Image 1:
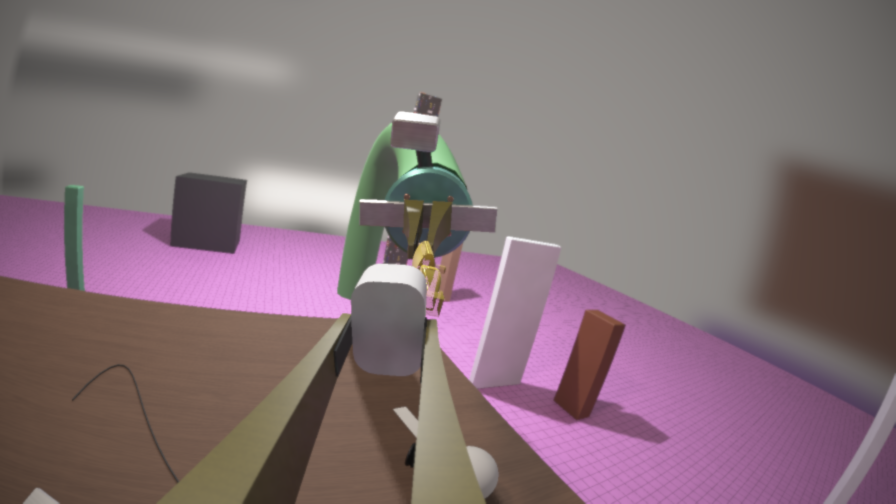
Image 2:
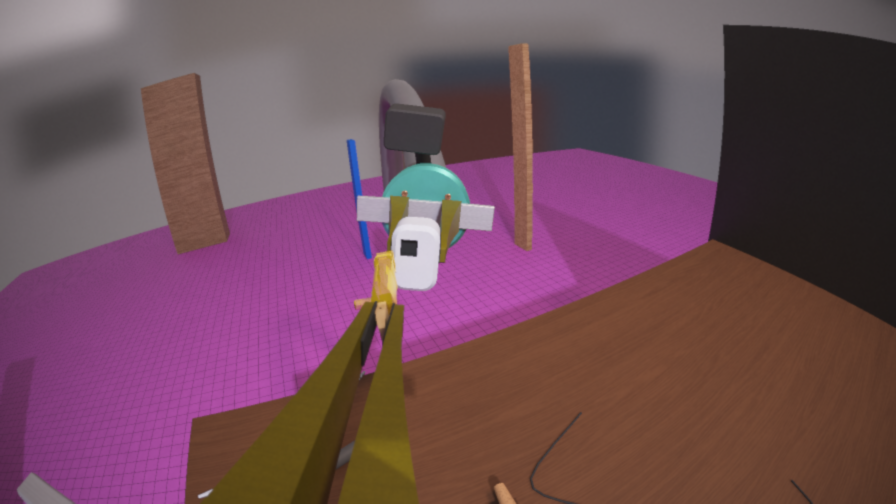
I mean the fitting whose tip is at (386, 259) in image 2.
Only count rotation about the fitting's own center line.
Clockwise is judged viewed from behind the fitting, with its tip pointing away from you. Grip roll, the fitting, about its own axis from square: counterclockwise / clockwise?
Counterclockwise
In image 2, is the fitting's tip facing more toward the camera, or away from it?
Away
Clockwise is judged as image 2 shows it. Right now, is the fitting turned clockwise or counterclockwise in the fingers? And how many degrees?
12° counterclockwise
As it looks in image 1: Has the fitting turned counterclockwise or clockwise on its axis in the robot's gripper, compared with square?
Clockwise
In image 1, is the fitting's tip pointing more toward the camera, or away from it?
Toward
